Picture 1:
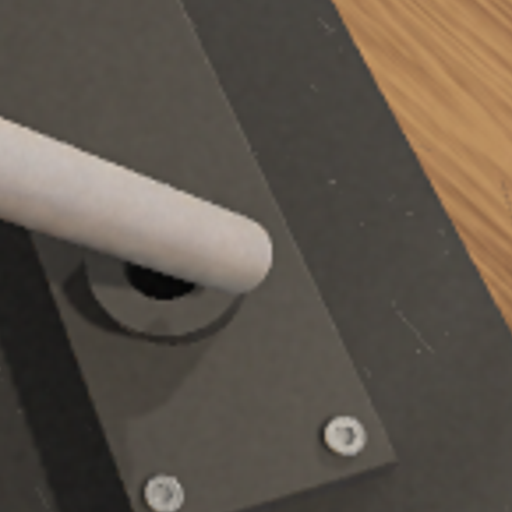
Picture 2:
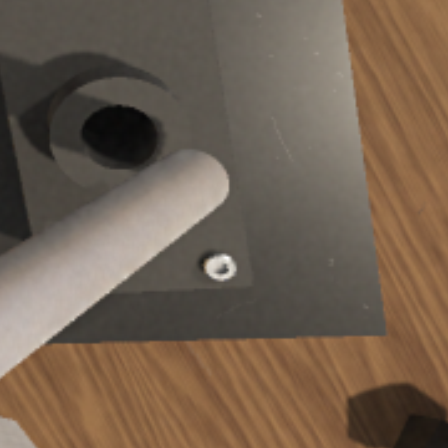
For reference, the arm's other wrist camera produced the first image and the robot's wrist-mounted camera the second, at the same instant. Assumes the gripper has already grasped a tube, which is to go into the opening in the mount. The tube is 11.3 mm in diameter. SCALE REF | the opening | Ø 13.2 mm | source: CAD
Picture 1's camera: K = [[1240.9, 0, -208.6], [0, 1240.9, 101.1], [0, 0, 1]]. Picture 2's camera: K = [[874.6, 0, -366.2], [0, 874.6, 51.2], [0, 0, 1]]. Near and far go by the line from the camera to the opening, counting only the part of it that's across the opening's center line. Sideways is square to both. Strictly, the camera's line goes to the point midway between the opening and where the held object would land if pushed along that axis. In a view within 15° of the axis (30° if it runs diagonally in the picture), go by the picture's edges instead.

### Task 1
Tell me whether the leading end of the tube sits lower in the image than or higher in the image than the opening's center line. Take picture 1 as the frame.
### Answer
lower

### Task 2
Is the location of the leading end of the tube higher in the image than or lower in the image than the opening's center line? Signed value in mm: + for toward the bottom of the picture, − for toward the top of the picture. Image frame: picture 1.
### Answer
3

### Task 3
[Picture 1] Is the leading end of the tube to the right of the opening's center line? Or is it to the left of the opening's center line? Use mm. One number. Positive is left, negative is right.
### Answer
-11

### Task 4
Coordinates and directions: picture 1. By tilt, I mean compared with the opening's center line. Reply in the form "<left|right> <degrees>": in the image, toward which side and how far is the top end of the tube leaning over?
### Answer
left 26

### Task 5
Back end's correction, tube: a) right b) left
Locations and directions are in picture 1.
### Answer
a
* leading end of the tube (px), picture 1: (235, 255)
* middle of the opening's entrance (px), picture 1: (163, 258)
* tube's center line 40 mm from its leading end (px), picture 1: (65, 192)
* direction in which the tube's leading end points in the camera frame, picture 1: [0.75, 0.27, 0.60]
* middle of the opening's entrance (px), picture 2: (118, 137)
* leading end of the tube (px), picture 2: (192, 180)
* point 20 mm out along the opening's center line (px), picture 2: (132, 176)
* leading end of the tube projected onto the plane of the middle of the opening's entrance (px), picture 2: (181, 160)
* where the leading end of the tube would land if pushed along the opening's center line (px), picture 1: (239, 270)
